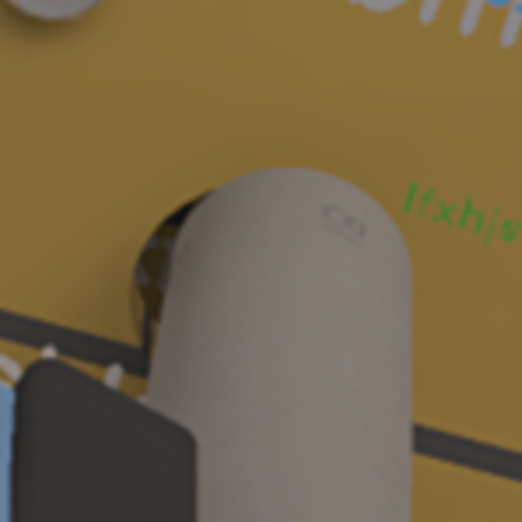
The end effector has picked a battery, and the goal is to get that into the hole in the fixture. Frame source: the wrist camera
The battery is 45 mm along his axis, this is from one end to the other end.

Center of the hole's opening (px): (256, 299)
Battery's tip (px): (291, 273)
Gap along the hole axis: 2.2 mm
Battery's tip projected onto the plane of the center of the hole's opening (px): (290, 248)

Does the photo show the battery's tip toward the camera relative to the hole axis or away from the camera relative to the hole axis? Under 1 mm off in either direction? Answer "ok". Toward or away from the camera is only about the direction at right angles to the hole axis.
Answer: Toward

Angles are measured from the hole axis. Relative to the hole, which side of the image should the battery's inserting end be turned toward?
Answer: Left

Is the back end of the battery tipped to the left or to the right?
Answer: left
